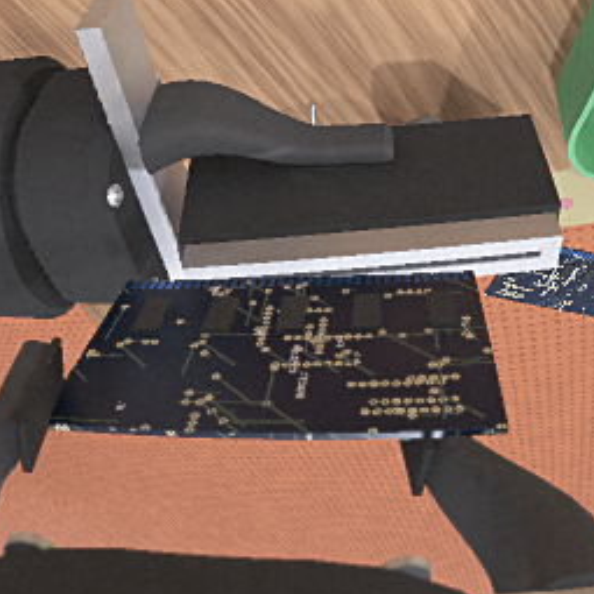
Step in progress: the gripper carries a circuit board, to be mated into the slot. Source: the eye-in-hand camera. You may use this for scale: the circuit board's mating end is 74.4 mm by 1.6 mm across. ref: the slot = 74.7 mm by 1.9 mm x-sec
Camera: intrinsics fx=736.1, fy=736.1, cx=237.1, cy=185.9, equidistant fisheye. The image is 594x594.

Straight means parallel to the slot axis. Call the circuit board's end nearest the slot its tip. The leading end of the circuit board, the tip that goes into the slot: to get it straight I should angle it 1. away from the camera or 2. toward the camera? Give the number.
2
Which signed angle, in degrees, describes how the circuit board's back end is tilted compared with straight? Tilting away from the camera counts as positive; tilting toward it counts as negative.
-24°
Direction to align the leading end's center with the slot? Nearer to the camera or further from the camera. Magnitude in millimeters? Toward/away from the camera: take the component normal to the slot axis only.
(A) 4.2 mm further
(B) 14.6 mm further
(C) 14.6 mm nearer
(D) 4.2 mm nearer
A
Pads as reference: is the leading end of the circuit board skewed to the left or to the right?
right
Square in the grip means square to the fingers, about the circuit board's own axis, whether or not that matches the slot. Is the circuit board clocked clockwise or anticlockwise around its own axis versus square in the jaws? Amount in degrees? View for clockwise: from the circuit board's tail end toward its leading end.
10° anticlockwise
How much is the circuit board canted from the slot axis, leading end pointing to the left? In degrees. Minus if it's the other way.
-4
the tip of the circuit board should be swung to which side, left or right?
left
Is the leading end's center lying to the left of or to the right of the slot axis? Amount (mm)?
16.7 mm left
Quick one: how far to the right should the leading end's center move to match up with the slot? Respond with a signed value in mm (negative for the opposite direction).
16.7
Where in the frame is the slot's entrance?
[373, 270]
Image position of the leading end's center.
[296, 280]
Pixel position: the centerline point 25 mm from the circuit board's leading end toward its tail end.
[281, 345]
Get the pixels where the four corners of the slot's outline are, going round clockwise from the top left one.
[211, 279], [535, 252], [534, 257], [213, 285]
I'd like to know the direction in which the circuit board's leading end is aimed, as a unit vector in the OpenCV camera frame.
[0.17, -0.36, 0.92]
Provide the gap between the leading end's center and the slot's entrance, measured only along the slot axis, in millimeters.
5.3
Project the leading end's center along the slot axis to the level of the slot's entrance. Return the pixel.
[296, 261]
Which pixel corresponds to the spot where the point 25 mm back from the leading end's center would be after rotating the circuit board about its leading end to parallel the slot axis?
[294, 382]
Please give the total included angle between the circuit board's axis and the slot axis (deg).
24
